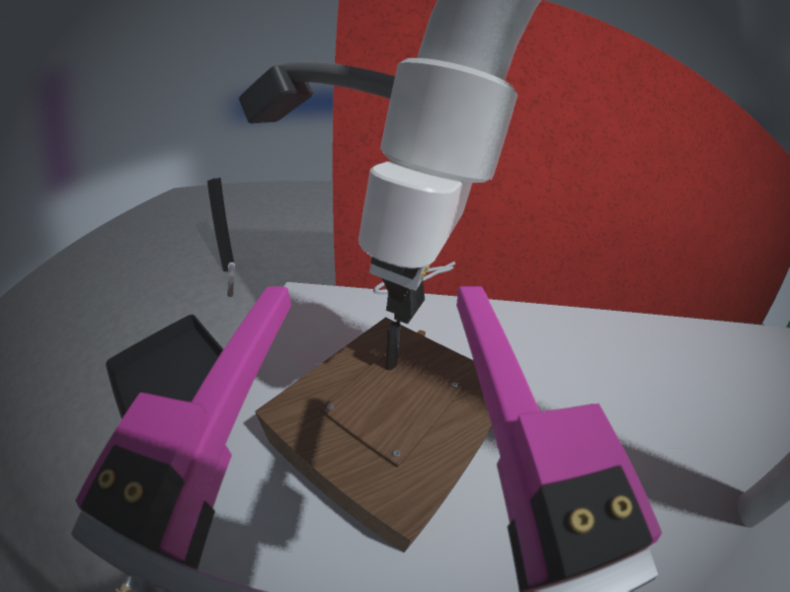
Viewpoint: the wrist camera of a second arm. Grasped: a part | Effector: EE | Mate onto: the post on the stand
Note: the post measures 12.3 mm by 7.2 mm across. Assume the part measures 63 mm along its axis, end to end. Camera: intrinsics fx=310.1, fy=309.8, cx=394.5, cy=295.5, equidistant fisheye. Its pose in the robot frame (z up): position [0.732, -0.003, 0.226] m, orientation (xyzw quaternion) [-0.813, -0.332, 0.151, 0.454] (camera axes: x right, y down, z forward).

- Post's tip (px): (394, 325)
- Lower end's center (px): (405, 315)
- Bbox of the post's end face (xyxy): [387, 320, 400, 330]
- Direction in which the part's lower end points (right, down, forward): [0.03, 0.76, 0.65]
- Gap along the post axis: 3 mm
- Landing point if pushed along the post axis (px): (405, 317)
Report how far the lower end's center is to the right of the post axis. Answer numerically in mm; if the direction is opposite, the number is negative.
8
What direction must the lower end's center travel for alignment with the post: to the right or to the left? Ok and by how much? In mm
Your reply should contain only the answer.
Left, 8 mm
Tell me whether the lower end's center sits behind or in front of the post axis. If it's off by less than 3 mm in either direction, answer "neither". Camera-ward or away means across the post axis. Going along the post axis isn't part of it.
Behind
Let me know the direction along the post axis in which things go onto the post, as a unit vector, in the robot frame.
[0.00, 0.00, -1.00]
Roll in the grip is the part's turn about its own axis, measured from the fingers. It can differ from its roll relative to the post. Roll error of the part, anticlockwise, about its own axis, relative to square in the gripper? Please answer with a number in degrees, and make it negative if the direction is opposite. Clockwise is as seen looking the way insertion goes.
-8
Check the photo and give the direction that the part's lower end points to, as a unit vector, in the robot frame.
[-0.03, 0.15, -0.99]
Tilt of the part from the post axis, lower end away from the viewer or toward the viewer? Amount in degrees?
Away, 8°
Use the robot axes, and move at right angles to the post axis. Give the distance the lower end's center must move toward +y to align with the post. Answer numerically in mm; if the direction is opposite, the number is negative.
-13
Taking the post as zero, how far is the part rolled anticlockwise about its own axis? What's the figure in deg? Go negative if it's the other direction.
8
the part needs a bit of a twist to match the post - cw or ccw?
cw
